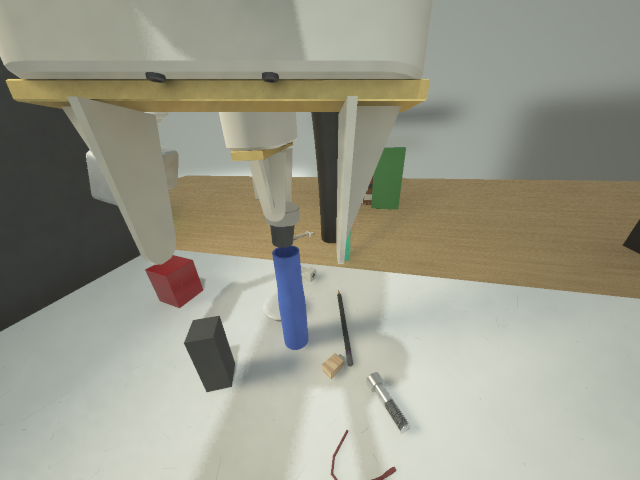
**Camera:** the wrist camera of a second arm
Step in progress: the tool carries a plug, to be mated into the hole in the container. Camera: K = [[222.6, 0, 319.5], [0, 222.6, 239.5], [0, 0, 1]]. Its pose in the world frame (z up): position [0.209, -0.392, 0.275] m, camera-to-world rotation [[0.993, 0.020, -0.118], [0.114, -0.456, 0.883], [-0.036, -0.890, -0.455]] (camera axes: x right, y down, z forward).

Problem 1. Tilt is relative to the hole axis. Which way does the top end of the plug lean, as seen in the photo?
Right

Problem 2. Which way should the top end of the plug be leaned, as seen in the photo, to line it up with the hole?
Left

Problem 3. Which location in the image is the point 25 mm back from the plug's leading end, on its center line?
(282, 222)

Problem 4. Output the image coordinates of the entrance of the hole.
(285, 251)

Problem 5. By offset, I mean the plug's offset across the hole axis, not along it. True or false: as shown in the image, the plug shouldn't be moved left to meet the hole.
True

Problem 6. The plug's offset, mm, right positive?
-2.2 mm

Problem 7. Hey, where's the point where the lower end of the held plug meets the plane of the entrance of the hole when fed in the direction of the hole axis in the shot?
(283, 251)

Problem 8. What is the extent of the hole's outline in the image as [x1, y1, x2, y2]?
[274, 246, 297, 257]

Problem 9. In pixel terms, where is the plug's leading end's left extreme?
(272, 243)

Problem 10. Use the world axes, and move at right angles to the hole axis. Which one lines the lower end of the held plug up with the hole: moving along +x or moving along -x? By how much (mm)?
+x, 2.1 mm

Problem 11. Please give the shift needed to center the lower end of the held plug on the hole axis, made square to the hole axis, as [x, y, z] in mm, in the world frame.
[2.1, 0.4, 0.0]

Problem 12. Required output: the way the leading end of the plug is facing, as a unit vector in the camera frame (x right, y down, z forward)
[-0.06, 0.89, 0.46]

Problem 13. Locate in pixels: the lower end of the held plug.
(282, 242)

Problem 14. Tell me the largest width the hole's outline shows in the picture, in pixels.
23 px

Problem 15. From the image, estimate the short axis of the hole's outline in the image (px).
11 px

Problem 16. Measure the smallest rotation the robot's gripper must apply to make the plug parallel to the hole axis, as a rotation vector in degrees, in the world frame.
[0, -5, 0]
